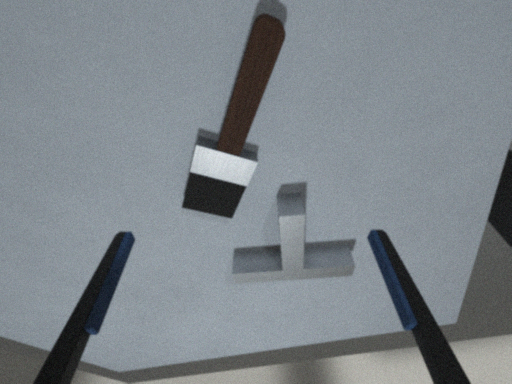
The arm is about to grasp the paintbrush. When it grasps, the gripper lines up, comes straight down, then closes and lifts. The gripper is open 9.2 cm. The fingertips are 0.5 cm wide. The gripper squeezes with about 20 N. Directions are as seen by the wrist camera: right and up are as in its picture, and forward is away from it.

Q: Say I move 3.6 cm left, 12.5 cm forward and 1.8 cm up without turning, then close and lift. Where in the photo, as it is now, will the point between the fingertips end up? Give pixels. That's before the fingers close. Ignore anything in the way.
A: (213, 190)

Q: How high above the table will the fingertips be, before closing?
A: 0.7 cm

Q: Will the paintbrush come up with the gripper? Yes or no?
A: Yes
